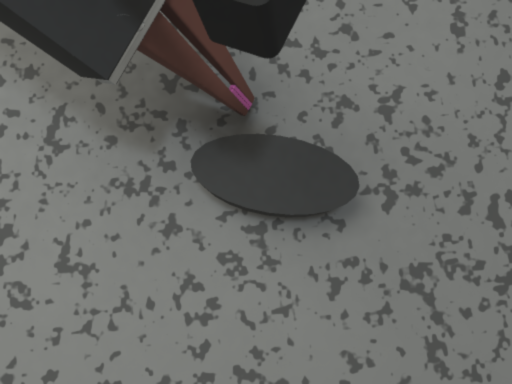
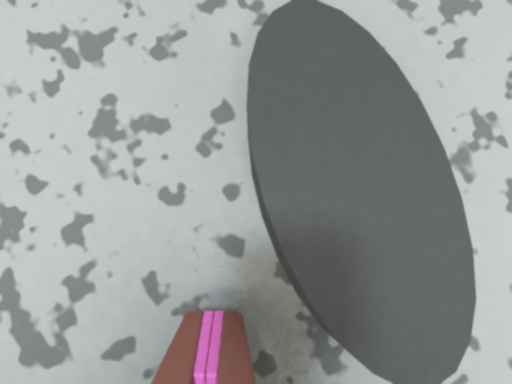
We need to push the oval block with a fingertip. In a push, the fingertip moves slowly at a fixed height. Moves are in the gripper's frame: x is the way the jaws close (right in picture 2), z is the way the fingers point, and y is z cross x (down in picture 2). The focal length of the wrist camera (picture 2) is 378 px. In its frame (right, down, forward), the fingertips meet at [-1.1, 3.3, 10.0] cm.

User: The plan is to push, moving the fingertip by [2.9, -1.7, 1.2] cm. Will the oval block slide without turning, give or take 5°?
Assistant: No.
